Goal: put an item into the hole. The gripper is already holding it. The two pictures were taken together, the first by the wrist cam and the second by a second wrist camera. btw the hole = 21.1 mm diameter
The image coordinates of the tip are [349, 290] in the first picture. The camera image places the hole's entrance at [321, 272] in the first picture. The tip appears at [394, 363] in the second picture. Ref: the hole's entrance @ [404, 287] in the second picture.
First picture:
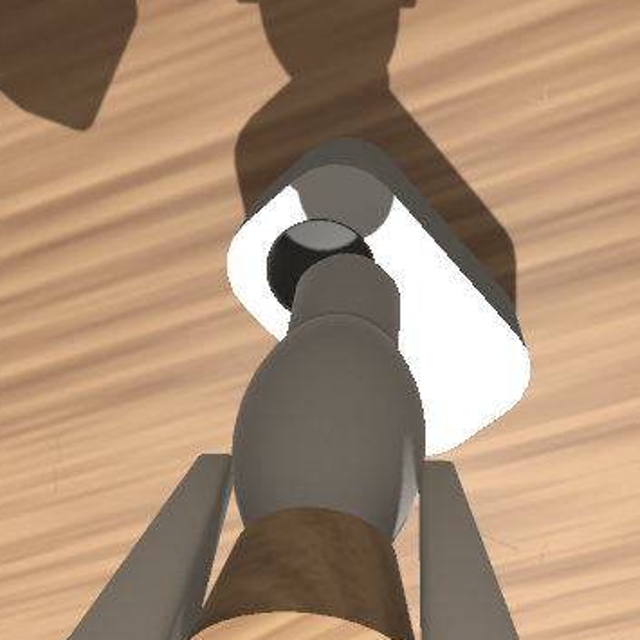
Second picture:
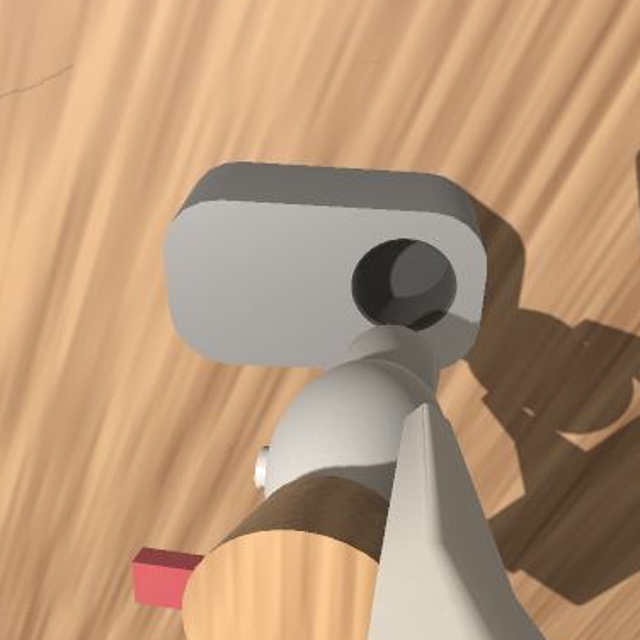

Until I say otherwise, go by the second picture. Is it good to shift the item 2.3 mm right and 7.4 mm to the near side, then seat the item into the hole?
Not yet. Swing the item's tail end 8° right and 9° to the far side, pivoting on its tip. Then make that move, and slide it straight in.
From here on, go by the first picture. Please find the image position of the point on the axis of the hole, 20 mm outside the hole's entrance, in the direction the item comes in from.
[310, 313]
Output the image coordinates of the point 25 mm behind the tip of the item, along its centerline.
[337, 383]
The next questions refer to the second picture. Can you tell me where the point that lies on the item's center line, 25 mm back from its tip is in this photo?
[373, 422]
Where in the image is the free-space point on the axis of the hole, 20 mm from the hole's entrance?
[405, 335]
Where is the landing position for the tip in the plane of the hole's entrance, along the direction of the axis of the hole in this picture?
[394, 318]
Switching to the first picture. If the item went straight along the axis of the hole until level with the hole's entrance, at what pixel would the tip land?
[355, 255]
